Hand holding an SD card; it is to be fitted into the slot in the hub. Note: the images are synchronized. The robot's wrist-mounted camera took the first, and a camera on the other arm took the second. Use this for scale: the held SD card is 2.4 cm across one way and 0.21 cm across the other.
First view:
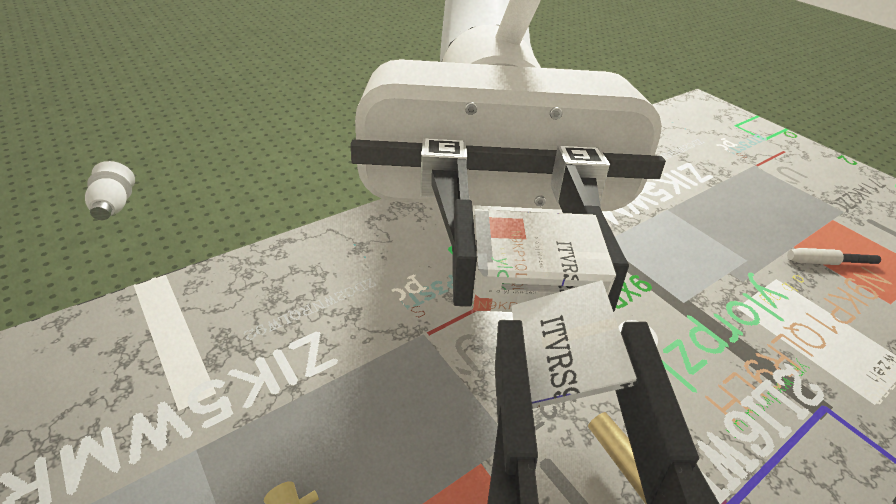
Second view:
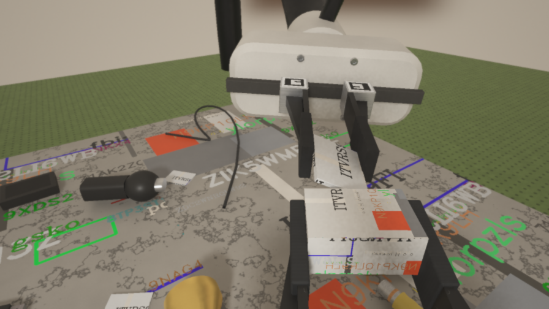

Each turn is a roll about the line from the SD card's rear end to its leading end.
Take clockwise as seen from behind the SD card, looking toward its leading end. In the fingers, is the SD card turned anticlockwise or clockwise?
anticlockwise
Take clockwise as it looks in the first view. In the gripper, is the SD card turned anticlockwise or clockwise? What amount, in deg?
anticlockwise, 22°
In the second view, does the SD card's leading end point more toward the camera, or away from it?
toward
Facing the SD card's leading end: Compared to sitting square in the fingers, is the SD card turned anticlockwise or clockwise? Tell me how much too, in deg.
clockwise, 22°
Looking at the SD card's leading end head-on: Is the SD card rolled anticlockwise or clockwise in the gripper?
clockwise
